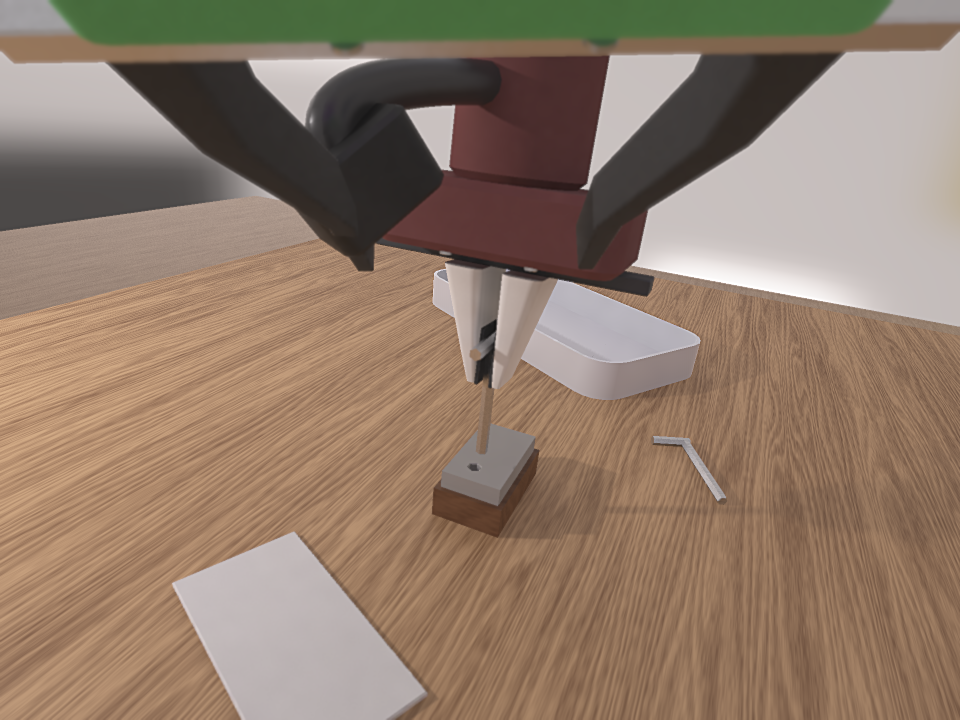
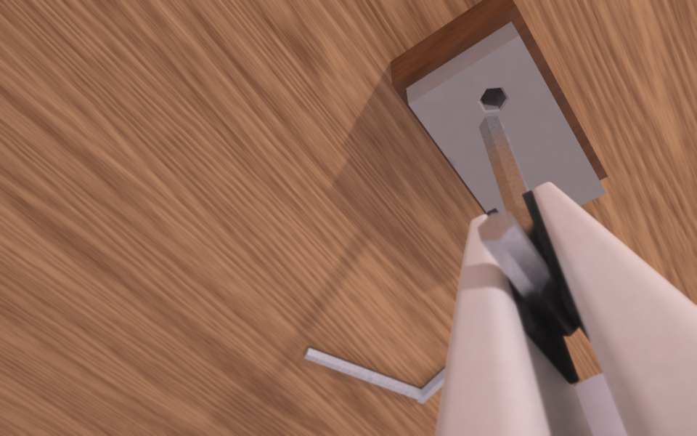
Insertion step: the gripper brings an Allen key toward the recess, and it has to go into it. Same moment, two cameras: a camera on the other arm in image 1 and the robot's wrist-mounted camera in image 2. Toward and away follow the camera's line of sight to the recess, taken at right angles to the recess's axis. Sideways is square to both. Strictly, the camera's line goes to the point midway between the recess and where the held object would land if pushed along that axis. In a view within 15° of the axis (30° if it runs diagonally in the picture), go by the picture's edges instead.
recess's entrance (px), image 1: (474, 466)
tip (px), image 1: (481, 451)
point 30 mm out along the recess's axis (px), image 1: (480, 410)
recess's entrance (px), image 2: (493, 100)
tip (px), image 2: (490, 124)
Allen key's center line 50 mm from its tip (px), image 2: (546, 282)
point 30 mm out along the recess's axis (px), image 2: (520, 170)
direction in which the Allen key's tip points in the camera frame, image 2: [0.02, -0.62, 0.79]
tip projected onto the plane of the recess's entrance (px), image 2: (484, 106)
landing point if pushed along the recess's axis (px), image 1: (479, 468)

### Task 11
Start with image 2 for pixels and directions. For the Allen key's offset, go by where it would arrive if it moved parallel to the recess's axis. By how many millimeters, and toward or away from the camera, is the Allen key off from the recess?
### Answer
1 mm away from the camera.

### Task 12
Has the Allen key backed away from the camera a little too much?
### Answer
Yes

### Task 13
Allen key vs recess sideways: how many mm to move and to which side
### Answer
2 mm, right

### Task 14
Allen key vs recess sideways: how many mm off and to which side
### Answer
2 mm, left
